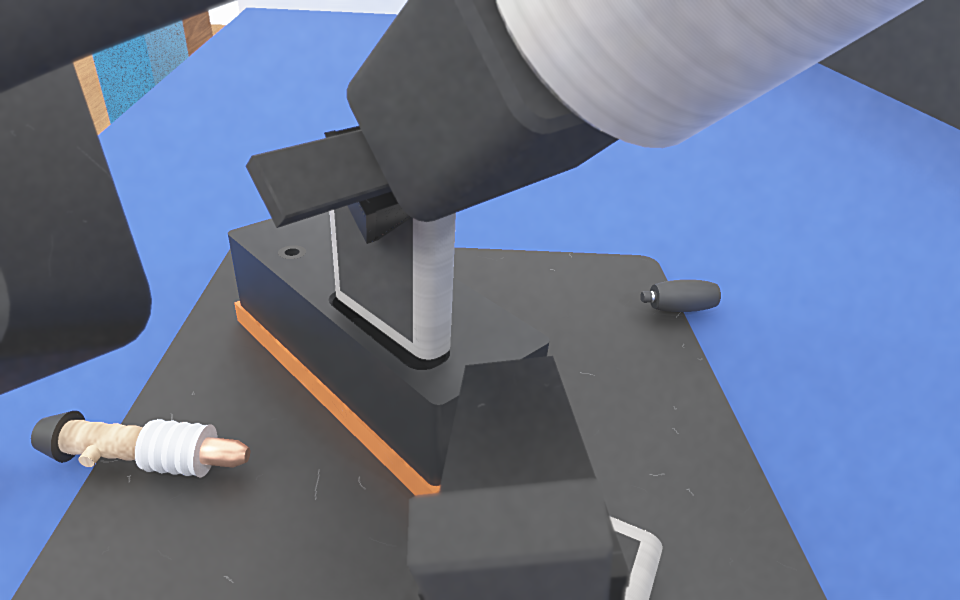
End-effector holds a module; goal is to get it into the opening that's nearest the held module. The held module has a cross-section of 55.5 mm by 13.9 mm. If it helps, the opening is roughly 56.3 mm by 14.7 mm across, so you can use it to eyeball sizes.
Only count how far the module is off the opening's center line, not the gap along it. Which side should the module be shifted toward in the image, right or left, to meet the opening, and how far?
Left, 2 mm
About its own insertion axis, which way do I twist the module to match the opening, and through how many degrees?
Clockwise, through 2 degrees.
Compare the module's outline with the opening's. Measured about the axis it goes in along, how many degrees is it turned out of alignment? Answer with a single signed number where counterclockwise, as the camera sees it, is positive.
+2 degrees
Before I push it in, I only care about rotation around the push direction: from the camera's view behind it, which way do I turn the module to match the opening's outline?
Clockwise
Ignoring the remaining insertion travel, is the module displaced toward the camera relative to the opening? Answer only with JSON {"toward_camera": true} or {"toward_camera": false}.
{"toward_camera": false}
